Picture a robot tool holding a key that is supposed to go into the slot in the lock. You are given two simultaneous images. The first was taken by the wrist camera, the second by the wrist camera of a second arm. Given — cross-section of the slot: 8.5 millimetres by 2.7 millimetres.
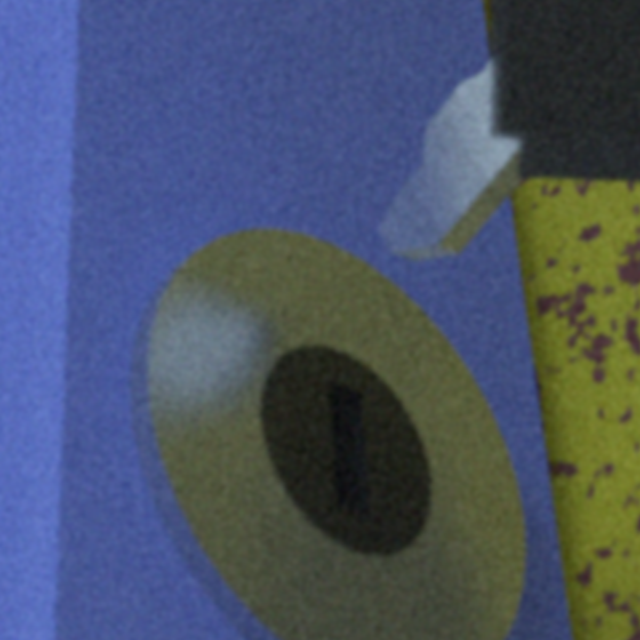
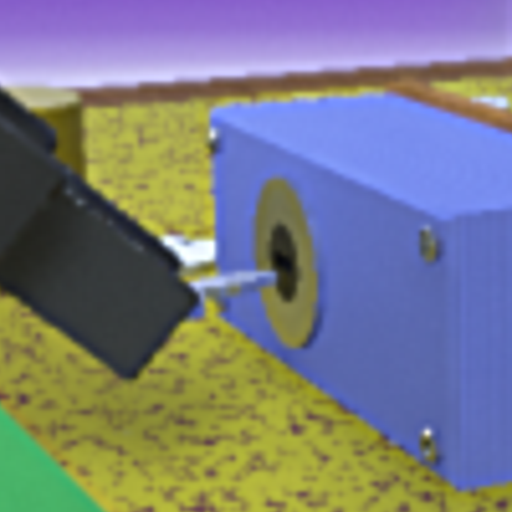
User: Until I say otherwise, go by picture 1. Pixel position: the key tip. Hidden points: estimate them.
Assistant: [396, 244]
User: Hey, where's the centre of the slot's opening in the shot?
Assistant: [348, 448]
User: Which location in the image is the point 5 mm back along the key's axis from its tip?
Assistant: [445, 185]
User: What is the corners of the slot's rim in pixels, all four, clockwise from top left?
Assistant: [327, 380], [360, 393], [369, 518], [335, 505]
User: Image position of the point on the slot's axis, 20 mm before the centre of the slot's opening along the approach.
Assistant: [590, 298]
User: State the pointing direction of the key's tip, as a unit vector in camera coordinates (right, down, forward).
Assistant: [-0.58, 0.74, 0.34]
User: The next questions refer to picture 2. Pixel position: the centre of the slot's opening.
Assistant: [283, 262]
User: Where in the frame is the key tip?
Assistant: [271, 276]
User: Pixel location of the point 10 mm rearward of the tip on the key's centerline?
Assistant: [224, 286]
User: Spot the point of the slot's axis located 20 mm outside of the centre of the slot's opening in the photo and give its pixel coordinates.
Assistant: [172, 275]
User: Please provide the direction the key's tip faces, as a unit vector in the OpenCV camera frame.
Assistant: [0.68, -0.17, 0.71]
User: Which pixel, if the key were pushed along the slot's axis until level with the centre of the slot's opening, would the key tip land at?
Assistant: [307, 272]
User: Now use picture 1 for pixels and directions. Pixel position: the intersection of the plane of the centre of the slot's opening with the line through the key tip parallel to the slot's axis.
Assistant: [328, 291]
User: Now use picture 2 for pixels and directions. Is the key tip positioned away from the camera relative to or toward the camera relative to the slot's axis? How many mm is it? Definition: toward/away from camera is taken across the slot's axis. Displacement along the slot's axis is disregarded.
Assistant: toward, 10.9 mm
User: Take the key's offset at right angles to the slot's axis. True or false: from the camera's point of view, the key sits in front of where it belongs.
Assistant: True
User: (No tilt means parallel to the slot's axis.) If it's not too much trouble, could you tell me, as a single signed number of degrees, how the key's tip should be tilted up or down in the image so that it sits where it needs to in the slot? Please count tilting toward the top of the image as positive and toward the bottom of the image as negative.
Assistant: -4°
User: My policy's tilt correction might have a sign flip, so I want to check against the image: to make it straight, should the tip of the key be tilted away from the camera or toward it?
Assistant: The tip should be tilted toward the camera.
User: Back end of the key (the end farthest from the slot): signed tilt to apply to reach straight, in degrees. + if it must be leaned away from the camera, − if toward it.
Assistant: 19°
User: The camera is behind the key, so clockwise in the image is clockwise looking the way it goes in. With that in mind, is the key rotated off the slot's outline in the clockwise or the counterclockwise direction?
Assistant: It's rotated off in the counterclockwise direction.
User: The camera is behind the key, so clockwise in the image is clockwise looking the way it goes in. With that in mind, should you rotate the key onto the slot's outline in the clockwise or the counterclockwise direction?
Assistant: Rotate it in the clockwise direction.
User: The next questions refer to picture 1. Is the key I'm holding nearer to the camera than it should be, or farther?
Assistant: It's farther than it should be.
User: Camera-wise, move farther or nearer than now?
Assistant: Nearer
